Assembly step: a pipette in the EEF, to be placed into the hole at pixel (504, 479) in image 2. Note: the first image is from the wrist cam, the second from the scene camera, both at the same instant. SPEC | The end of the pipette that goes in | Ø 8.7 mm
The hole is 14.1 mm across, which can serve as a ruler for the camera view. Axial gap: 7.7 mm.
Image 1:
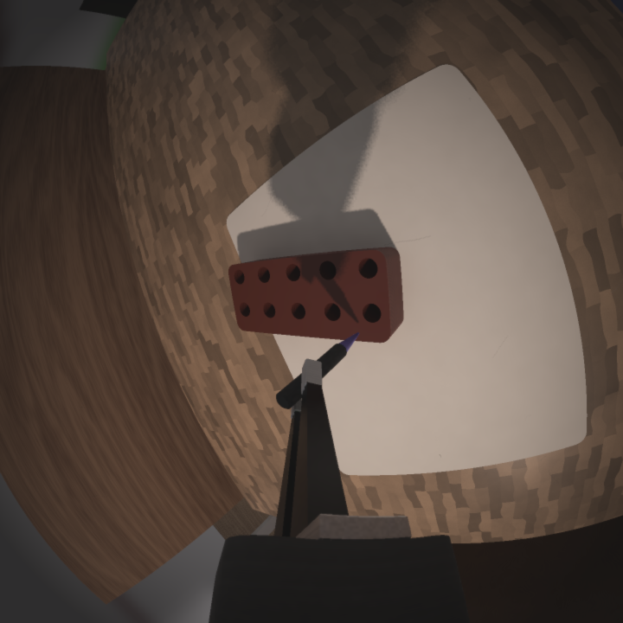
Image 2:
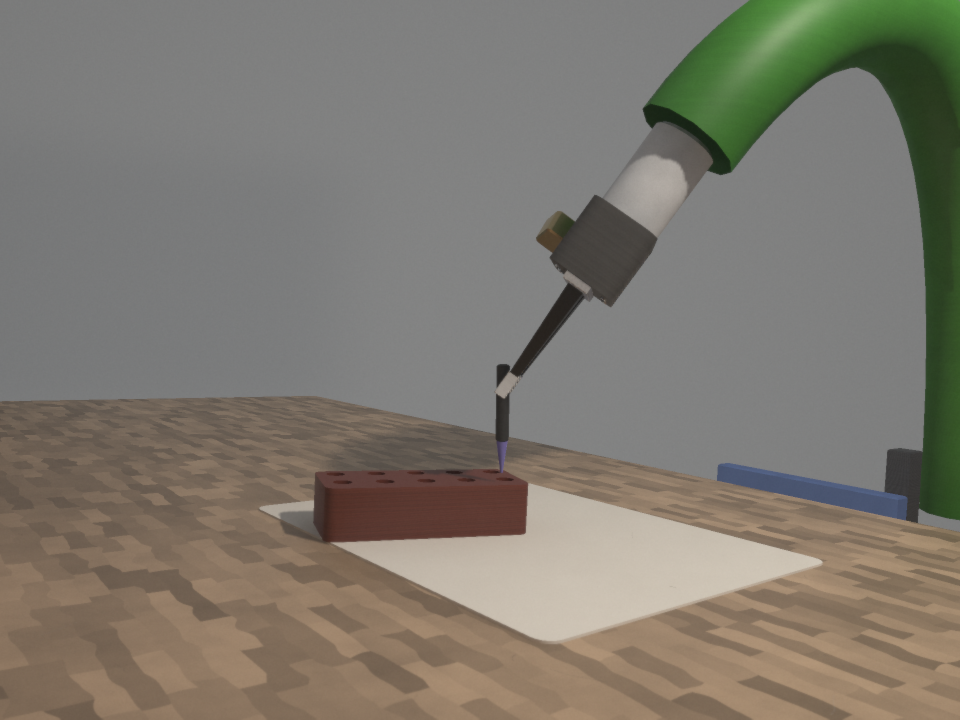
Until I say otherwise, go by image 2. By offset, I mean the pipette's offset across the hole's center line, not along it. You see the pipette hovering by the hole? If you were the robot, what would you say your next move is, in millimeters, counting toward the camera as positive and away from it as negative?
-15.0 mm
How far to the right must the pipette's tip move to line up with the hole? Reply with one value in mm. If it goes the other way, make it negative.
3.0
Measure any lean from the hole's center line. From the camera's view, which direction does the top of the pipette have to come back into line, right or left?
Right
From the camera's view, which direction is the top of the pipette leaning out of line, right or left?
Left
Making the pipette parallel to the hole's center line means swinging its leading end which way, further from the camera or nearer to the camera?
nearer
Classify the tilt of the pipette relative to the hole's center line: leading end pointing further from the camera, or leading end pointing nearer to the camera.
further
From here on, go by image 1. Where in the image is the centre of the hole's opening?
x=371, y=313
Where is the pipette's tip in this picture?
x=358, y=333
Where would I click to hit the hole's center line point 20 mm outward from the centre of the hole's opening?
x=361, y=321
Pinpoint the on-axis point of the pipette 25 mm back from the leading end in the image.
x=340, y=349
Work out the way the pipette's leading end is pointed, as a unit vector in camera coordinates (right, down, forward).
[0.57, -0.36, 0.74]
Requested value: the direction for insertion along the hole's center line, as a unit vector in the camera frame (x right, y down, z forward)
[0.53, -0.26, 0.81]
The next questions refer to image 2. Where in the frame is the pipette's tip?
x=501, y=472
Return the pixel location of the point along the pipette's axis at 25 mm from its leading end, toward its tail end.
x=502, y=440
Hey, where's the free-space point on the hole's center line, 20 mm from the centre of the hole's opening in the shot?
x=506, y=453
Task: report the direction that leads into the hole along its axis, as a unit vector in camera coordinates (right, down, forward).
[-0.05, 1.00, 0.05]
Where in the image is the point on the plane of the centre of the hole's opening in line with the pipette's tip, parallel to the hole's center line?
x=500, y=482
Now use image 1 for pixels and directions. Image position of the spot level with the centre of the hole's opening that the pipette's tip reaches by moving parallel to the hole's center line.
x=362, y=329
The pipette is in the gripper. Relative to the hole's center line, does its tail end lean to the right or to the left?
left
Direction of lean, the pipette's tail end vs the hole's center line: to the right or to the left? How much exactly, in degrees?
left, 3°
